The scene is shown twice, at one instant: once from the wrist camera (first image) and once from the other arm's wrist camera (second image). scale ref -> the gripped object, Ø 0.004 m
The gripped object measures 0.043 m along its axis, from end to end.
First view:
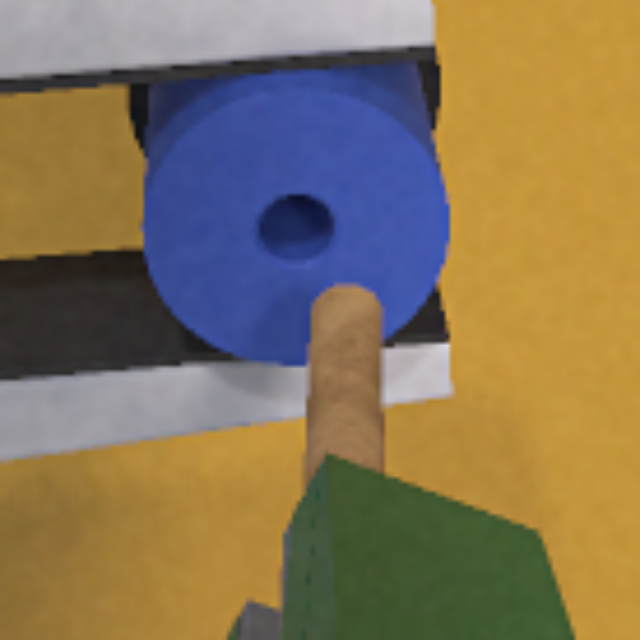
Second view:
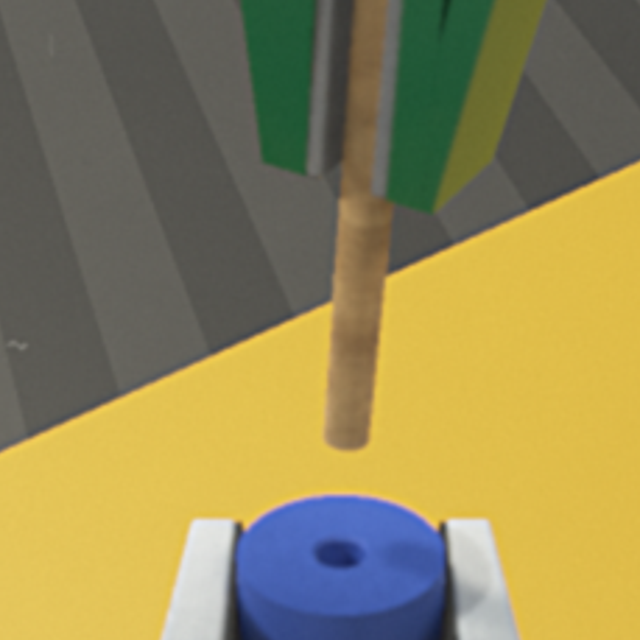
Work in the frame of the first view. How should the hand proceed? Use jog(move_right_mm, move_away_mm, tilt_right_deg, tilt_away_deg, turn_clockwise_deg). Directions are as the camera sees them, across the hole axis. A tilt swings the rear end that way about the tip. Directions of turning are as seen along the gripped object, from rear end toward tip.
jog(-2.3, -0.5, 4, -4, 0)
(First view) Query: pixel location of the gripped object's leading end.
[346, 315]
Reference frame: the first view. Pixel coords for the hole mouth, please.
[297, 231]
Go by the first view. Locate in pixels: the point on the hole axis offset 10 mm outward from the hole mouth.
[304, 310]
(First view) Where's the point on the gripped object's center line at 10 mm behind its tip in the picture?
[345, 419]
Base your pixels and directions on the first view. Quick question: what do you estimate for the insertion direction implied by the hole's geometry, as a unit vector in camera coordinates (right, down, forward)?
[-0.07, -0.41, 0.91]
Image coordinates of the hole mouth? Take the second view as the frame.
[340, 551]
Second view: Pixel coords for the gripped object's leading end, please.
[346, 437]
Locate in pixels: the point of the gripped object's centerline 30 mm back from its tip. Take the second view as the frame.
[376, 87]
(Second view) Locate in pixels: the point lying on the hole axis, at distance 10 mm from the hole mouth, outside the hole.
[340, 453]
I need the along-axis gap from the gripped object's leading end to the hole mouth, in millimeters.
10 mm
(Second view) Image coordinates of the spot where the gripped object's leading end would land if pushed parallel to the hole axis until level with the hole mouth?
[345, 536]
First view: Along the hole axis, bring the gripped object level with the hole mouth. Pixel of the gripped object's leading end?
[336, 234]
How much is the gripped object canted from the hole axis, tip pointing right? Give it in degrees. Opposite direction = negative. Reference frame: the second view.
-4
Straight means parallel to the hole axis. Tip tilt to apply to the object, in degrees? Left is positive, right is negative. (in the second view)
-4°
